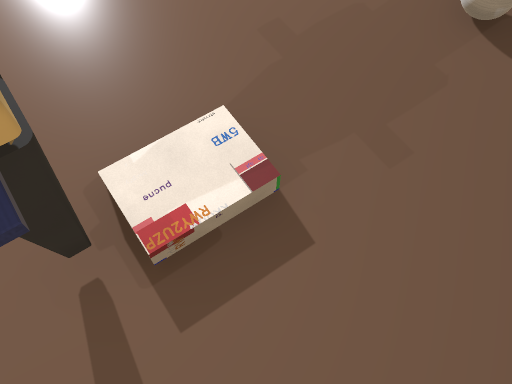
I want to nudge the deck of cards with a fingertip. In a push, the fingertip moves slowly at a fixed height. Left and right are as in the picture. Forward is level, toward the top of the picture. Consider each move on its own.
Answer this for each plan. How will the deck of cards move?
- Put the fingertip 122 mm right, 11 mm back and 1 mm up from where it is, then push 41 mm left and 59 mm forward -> It slides, and turns counterclockwise by about 25° (seen from above).
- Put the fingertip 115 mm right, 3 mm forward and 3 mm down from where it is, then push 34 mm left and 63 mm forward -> It slides, and turns counterclockwise by about 40° (seen from above).
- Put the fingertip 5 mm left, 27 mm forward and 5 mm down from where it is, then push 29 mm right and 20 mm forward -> It slides, and turns clockwise by about 10° (seen from above).
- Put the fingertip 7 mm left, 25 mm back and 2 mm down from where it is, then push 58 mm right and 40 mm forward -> It slides, and turns counterclockwise by about 10° (seen from above).
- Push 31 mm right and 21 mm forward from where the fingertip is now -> It slides along with almost no turn.
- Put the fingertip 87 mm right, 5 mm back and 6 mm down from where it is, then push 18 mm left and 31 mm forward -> It slides along with almost no turn.
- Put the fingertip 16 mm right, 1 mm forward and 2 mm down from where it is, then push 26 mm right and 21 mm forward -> It slides along with almost no turn.
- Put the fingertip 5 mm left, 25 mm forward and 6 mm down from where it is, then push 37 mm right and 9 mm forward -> It slides along with almost no turn.
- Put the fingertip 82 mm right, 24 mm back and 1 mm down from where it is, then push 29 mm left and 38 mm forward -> It slides, and turns clockwise by about 15° (seen from above).
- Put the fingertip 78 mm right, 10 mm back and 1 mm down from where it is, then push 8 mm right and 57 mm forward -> It slides, and turns counterclockwise by about 30° (seen from above).
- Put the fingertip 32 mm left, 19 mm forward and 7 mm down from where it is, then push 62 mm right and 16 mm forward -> It slides along with almost no turn.
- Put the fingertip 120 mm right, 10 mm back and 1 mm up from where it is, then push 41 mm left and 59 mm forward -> It slides, and turns counterclockwise by about 25° (seen from above).
